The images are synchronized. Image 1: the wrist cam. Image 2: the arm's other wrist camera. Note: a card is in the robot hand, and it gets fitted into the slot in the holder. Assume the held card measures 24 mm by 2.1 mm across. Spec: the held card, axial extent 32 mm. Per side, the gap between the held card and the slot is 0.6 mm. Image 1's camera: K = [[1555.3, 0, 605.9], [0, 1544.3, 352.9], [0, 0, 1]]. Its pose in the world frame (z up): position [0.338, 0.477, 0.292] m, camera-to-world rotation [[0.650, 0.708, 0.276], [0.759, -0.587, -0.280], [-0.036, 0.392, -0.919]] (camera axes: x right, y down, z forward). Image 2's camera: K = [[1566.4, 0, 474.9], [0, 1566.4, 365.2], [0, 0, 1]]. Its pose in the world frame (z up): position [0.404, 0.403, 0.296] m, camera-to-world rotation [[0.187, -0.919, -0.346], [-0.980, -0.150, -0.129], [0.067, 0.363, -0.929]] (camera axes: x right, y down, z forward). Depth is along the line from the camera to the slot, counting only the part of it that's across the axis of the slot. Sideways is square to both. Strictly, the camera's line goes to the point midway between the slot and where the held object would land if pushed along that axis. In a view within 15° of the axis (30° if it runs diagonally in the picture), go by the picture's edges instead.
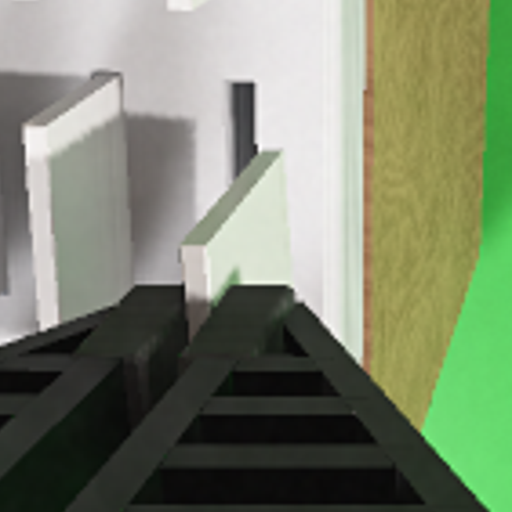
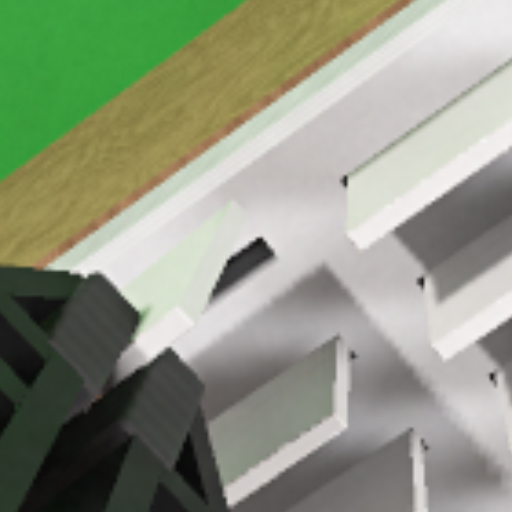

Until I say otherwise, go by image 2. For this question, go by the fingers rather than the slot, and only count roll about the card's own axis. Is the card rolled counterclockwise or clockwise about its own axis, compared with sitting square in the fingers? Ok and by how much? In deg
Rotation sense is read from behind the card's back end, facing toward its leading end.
0°
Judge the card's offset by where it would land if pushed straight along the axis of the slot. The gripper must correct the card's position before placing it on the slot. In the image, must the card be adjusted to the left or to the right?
To the right
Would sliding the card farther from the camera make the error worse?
No
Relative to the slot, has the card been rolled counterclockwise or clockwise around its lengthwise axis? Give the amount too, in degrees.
3° counterclockwise
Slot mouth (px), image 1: [242, 201]
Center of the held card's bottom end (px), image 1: [281, 268]
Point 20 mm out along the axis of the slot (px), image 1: [186, 266]
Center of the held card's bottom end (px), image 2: [147, 281]
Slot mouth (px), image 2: [174, 315]
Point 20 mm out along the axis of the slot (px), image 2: [150, 387]
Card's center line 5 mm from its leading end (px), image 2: [137, 297]
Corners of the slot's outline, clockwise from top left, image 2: [70, 370], [260, 235], [280, 260], [90, 393]
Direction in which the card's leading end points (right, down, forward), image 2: [-0.01, -0.36, 0.93]
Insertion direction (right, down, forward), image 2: [-0.07, -0.36, 0.93]
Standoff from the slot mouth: 0.0101 m
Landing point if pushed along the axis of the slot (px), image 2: [160, 250]
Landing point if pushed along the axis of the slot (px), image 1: [304, 235]
